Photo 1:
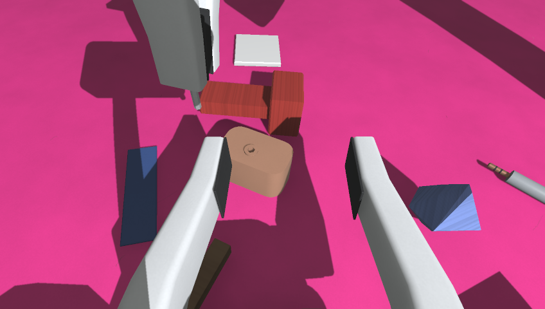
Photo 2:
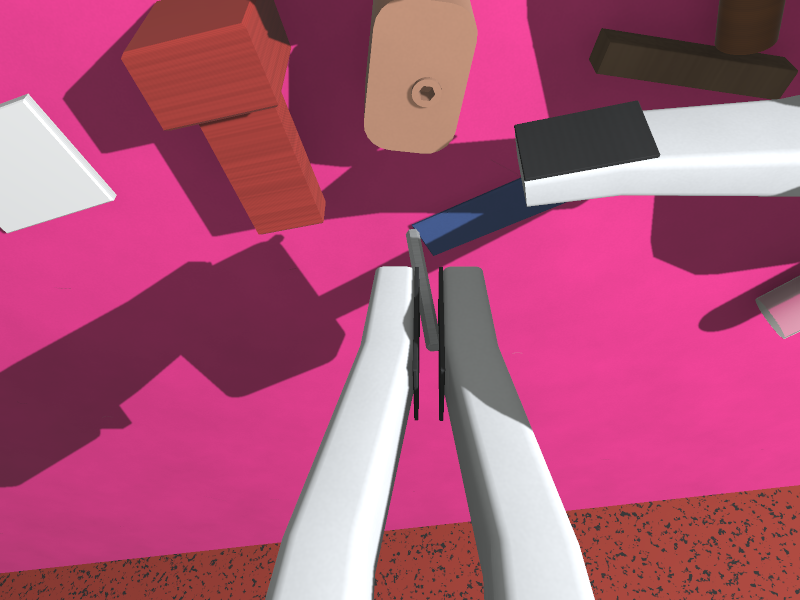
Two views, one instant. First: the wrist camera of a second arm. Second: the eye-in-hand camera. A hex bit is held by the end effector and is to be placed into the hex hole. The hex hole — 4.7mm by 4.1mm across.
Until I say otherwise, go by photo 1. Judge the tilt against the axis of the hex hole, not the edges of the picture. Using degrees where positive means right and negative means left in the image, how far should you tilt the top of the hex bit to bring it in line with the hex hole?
3°
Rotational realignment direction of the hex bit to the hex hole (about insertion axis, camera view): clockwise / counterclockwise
clockwise
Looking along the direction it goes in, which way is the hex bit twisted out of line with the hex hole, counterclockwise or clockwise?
It's twisted 10° counterclockwise out of line.
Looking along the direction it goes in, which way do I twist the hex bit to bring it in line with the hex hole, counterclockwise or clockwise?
Twist it 10° clockwise.
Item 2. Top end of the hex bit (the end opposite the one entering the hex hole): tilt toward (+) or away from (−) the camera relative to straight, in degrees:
5°
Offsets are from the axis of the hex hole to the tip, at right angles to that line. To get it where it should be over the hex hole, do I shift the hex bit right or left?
right
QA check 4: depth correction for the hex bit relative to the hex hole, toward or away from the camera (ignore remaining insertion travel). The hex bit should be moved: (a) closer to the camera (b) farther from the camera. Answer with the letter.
a
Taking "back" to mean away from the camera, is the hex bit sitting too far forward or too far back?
too far back
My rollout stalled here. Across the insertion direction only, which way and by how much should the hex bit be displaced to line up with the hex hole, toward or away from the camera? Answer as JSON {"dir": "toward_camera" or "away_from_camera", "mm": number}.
{"dir": "toward_camera", "mm": 17.2}
